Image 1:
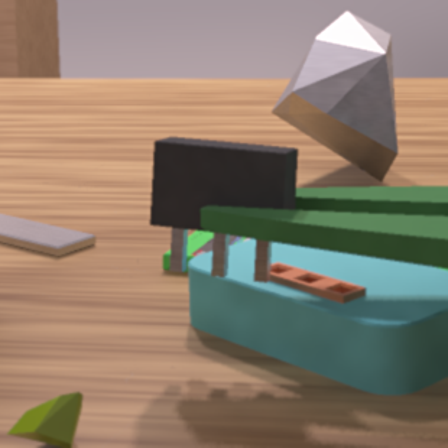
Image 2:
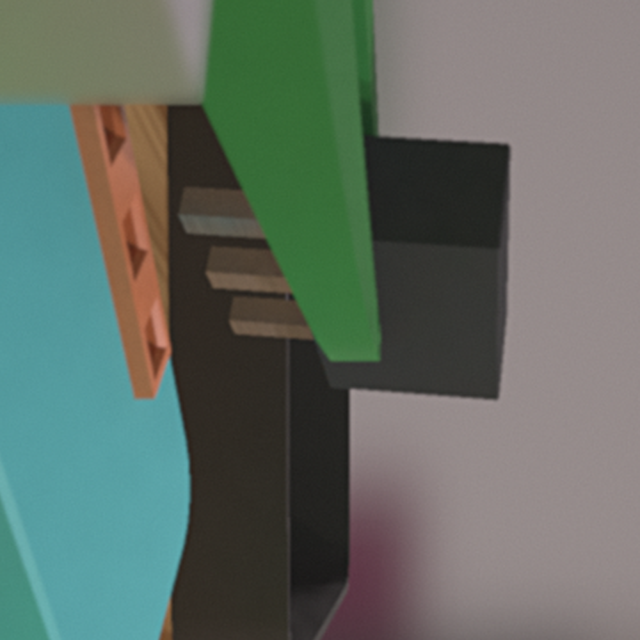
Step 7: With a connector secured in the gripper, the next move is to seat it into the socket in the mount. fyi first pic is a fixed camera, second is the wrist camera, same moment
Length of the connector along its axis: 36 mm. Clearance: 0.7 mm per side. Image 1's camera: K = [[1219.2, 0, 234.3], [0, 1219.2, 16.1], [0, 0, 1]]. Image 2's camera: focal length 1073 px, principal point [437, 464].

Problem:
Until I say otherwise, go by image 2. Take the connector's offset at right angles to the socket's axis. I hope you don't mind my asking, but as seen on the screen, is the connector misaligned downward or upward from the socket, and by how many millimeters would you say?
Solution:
Downward, 3.2 mm
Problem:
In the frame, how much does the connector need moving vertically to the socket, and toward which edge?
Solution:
3.2 mm, toward the top edge
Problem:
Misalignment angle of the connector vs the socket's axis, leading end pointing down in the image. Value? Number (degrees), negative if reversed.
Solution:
-3.7
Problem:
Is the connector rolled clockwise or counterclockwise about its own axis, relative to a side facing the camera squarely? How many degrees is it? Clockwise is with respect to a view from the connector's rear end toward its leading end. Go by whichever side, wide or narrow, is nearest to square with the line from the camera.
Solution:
30.3° clockwise
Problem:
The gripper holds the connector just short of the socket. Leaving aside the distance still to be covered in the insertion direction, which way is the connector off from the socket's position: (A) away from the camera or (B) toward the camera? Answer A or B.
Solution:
A
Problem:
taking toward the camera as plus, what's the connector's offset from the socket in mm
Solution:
-24.6 mm
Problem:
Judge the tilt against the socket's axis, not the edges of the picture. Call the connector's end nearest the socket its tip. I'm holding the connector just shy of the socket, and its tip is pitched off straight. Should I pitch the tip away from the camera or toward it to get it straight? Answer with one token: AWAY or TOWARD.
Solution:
TOWARD
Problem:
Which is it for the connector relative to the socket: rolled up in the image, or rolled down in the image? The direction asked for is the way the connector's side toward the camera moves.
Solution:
down
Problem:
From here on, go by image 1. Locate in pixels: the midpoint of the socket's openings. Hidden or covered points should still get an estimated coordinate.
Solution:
[309, 278]
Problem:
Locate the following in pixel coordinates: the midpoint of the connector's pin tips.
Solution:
[219, 275]
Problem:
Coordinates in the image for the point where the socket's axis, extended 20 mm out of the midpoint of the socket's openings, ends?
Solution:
[307, 206]
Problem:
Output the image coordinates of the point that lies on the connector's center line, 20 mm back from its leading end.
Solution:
[223, 202]
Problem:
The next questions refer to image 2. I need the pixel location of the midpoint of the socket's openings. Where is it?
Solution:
[135, 237]
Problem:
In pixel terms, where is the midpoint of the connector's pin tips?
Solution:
[212, 267]
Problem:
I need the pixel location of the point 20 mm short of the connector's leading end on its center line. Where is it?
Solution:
[374, 278]
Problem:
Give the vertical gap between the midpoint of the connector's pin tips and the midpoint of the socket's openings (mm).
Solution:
2.4
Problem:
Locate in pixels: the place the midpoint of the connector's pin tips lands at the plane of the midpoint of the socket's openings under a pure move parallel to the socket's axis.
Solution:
[192, 267]
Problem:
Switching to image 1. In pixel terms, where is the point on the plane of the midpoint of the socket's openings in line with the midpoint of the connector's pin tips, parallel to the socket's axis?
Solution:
[219, 284]
